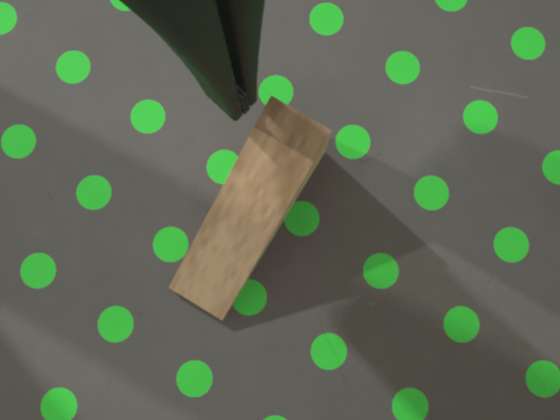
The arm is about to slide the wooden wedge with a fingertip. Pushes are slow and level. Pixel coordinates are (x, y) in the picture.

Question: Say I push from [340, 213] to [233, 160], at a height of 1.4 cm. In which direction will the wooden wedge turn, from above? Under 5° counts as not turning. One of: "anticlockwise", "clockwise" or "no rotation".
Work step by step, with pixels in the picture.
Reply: In the picture, it goes mostly left.
The center of mass is at [261, 191].
The push's line passes above the center of mass.
Pushing left, above the center of mass, turns it counterclockwise.
Answer: anticlockwise
